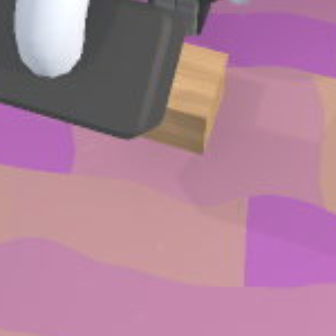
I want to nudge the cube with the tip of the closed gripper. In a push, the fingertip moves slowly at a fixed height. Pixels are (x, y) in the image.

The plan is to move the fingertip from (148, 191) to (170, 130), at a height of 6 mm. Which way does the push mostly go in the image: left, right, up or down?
up

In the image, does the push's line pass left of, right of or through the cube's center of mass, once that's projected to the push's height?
Through it

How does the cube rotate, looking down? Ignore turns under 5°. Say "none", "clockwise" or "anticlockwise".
none
